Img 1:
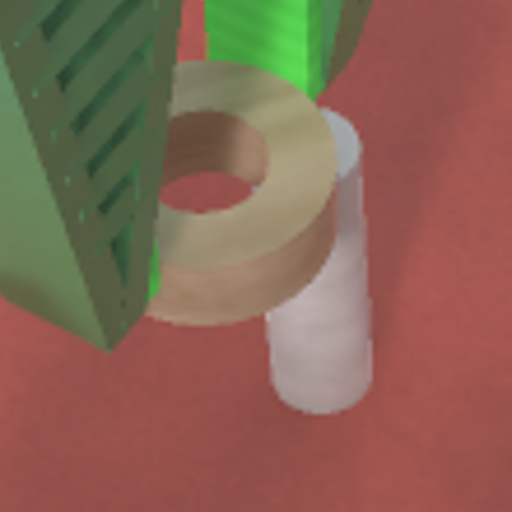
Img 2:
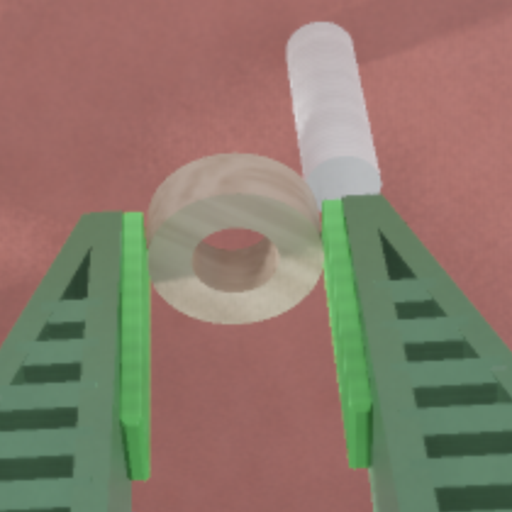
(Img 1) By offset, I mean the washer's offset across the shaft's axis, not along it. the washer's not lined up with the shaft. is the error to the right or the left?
to the left
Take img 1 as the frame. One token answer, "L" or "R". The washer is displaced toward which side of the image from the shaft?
L
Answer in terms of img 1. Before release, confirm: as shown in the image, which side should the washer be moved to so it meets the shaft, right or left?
Right
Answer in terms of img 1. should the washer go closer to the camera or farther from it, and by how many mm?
farther from the camera, 8 mm
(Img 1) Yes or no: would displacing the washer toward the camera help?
No
